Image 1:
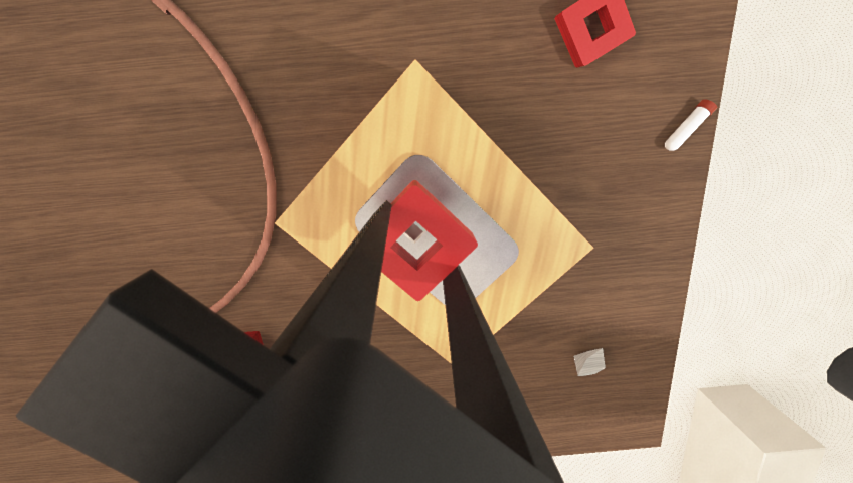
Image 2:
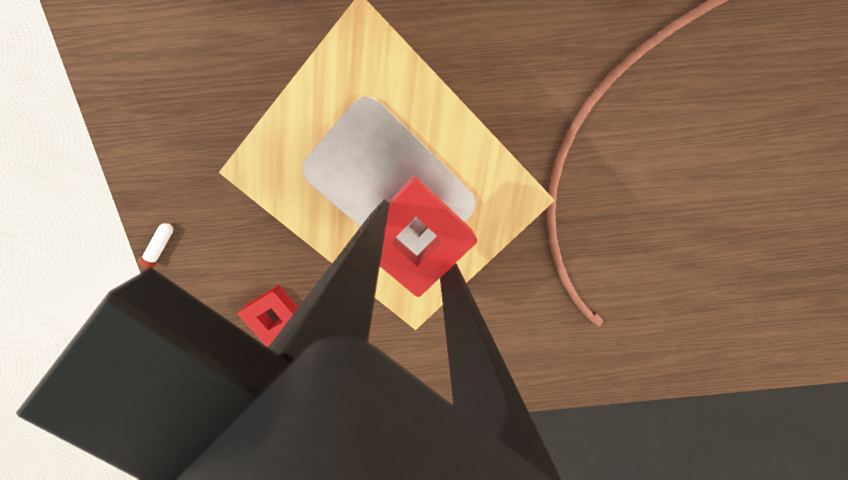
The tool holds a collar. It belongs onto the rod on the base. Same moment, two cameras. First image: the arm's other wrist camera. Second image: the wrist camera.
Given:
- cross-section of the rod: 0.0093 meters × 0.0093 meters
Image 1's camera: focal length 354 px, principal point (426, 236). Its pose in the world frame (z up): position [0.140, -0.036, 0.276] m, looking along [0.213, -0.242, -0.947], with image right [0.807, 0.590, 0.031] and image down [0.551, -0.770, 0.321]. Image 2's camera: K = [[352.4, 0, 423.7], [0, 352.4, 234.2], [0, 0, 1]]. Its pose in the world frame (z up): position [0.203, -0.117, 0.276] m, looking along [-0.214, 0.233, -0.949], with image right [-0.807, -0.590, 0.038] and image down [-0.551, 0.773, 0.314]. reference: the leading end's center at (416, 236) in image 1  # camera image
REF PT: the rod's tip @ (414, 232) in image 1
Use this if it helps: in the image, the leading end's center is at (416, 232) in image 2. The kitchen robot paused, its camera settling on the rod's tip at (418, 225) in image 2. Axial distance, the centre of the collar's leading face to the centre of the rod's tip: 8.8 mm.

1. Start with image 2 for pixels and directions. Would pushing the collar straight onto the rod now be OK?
Yes. It's lined up and straight, so slide it straight on.
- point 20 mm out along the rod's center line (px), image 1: (413, 246)
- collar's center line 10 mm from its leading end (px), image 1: (416, 243)
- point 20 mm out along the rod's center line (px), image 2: (419, 239)
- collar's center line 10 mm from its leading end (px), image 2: (416, 240)
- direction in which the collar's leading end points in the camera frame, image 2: [-0.04, -0.31, 0.95]
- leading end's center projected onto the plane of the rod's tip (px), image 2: (415, 227)
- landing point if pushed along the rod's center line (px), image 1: (416, 230)
